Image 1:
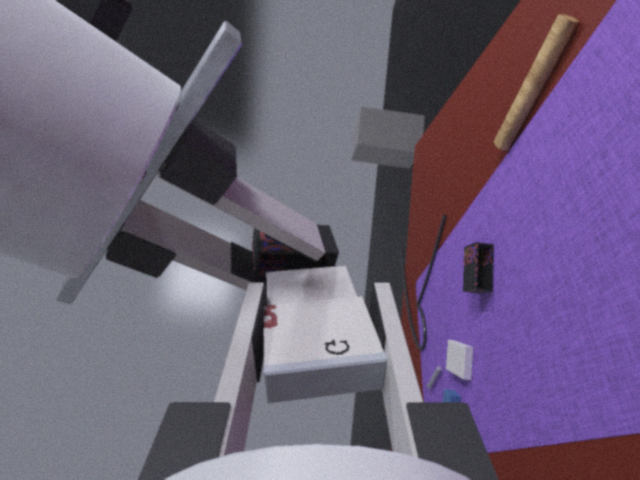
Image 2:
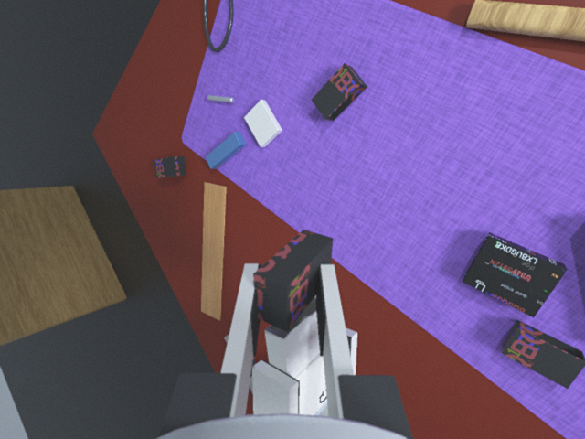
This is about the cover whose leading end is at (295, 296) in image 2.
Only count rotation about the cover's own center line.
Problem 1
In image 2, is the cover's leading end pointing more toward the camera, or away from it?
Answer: Away

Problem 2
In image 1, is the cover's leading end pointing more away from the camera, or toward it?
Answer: Toward

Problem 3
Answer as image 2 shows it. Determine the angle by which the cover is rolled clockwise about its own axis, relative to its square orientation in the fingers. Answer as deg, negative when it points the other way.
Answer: 30.3

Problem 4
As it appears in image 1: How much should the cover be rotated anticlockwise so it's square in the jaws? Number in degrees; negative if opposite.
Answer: -30.3

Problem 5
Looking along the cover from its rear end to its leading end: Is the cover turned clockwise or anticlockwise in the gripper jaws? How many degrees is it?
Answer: Clockwise, 30.3°
